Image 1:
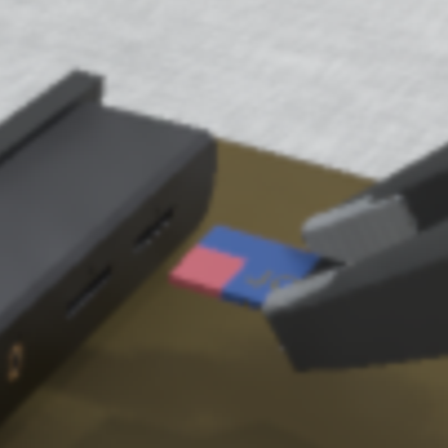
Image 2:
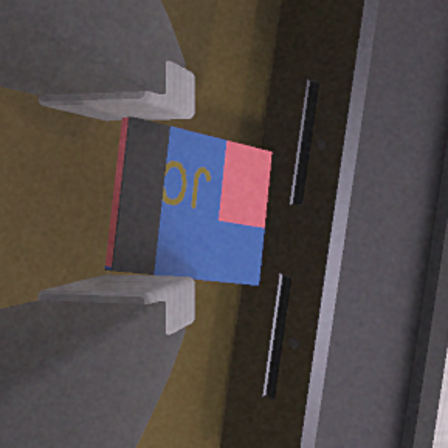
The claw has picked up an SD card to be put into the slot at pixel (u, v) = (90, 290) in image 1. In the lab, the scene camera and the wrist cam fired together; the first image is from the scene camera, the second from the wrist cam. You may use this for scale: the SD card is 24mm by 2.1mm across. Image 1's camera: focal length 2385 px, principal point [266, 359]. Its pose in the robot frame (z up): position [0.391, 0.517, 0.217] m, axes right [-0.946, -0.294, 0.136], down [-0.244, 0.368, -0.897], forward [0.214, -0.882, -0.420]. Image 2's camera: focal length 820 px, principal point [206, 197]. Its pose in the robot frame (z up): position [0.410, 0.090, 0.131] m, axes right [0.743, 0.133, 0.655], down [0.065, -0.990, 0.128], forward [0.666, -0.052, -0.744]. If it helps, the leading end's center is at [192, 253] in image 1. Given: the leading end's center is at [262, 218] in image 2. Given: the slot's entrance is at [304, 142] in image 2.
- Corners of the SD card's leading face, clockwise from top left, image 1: [215, 225], [215, 233], [168, 283], [168, 274]
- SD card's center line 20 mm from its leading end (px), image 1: [281, 280]
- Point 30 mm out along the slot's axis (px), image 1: [229, 325]
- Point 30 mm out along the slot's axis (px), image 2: [189, 123]
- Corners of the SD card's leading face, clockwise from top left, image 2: [264, 152], [272, 152], [259, 285], [251, 284]
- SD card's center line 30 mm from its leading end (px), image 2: [127, 194]
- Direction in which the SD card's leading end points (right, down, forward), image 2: [0.74, 0.14, 0.66]
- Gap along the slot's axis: 16 mm
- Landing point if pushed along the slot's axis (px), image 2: [320, 222]
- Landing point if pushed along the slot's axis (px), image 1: [119, 235]

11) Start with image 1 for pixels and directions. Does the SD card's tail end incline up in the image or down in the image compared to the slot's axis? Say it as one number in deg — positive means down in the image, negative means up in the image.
+2.5

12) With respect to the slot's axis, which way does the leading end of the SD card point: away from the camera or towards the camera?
Away

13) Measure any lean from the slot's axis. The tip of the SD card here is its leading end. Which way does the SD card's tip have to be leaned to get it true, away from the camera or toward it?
Toward

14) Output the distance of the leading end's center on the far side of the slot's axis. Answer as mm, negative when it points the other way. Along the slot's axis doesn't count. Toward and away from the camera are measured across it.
+11

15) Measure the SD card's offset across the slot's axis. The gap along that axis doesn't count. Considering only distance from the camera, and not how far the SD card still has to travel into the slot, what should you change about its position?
Move it closer to the camera

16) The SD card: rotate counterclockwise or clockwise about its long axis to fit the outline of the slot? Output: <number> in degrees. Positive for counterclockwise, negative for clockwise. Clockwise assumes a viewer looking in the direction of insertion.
-7.4

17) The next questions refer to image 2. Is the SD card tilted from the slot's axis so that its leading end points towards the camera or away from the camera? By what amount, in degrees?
Towards, 0.7 degrees
